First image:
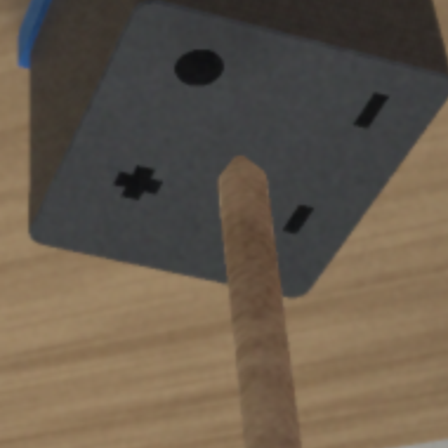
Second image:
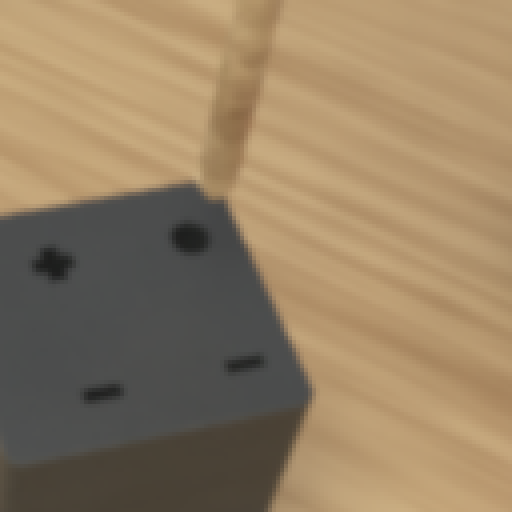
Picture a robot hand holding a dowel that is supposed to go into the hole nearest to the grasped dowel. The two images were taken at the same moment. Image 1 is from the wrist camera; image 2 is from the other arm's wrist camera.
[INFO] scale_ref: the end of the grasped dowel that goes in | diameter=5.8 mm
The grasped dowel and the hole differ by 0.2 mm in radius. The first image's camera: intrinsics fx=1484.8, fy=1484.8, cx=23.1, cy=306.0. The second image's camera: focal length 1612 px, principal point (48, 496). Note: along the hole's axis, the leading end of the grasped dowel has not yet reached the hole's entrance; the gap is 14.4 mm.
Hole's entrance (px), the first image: (199, 68)
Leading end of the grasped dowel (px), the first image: (239, 160)
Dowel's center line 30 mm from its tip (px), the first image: (262, 360)
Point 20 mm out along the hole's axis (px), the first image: (211, 183)
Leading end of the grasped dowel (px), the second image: (212, 195)
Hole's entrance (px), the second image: (190, 238)
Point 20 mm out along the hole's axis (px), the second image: (212, 144)
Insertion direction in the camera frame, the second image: [-0.08, 0.52, 0.85]
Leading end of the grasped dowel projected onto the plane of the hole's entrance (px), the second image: (196, 261)
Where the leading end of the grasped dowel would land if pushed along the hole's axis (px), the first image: (229, 79)

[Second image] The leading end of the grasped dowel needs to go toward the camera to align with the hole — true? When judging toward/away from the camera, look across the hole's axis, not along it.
No

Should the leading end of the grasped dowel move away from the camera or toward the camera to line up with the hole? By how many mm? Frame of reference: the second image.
Away, 4.1 mm
